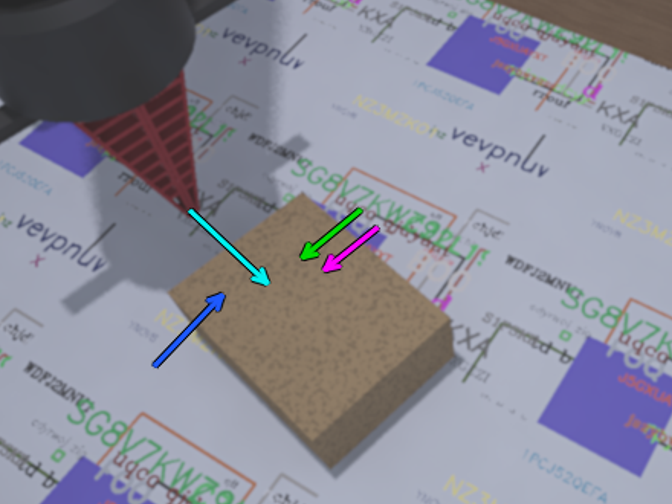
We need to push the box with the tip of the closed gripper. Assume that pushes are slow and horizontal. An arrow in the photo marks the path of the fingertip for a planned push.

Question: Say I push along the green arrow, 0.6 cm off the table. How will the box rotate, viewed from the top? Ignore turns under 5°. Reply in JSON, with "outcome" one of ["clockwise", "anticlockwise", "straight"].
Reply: {"outcome": "anticlockwise"}
